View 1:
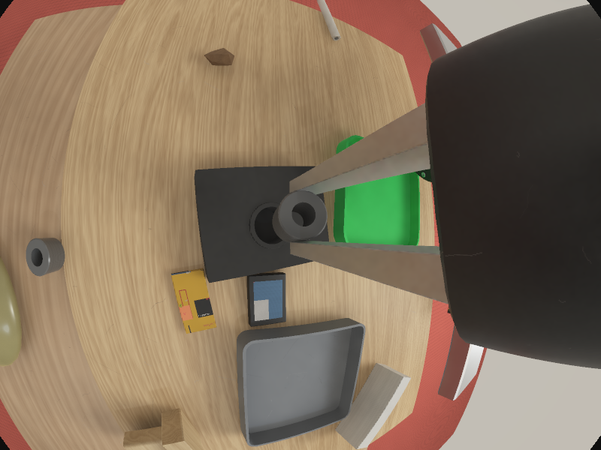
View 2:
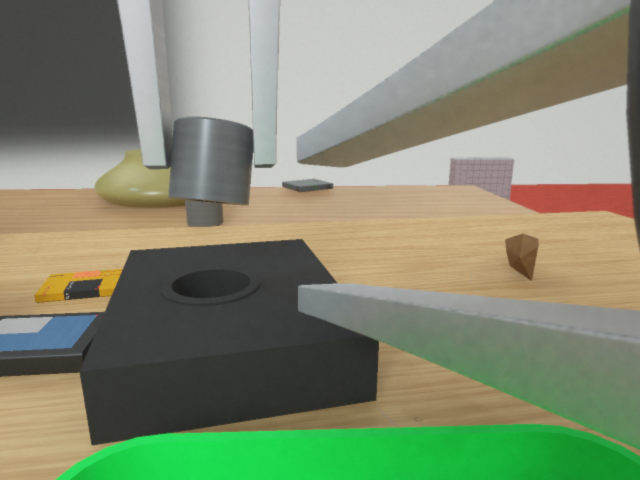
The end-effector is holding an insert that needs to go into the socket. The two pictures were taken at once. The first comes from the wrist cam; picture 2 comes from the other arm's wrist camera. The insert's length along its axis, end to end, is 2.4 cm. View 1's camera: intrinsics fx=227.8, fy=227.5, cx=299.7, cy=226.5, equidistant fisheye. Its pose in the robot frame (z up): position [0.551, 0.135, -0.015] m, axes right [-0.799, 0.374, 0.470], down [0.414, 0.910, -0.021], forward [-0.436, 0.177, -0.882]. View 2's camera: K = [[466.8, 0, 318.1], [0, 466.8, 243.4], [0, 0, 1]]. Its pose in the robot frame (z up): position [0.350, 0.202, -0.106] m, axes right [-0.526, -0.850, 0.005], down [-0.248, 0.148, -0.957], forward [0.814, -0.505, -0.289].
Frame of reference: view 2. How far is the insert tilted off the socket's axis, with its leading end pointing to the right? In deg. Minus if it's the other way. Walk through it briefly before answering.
Leading end at (209, 201)
20 mm back along its center line: (214, 139)
If it were straight, that would be at (205, 137)
The difference has a component of 9.2 px to the right
At about 3.26 px/mm, that's 9.2 / 3.26 = 2.8 mm
Its back end leans asin(2.8 / 20) = 8° that way, so its leading end points to the left
So: -8

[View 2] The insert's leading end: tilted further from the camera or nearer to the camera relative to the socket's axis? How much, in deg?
nearer, 13 deg

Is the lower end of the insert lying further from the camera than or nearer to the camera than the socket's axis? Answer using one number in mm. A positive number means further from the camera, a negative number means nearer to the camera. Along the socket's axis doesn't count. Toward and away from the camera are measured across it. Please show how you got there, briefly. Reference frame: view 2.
View 2: leading end at (209, 201), socket at (211, 282)
View 1: leading end at (293, 221), socket at (272, 225)
Let g be the gap along the axis, d the offset away from view 2's camera, and s the offset to the right in view 2
s ≈ 1.0 mm
In view 2 it looks 26.0 mm out along the axis: 0.93 g + 0.36 d = 26.0
In view 1 it looks 12.6 mm out along the axis: 0.36 g - 0.93 d - 0.03 s = 12.6
Solving: g = 28.9 mm, d = -2.4 mm
So: -2.4

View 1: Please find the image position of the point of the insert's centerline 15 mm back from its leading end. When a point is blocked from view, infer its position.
(299, 217)

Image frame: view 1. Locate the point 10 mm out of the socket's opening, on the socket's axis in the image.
(277, 225)

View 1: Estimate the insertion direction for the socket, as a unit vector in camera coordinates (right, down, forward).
[-0.47, 0.02, 0.88]

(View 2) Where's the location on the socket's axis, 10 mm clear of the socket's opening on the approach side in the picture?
(209, 255)

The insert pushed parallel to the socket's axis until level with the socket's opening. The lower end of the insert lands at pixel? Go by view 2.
(214, 284)

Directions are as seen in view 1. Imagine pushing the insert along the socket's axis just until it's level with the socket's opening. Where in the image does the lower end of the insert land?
(275, 223)
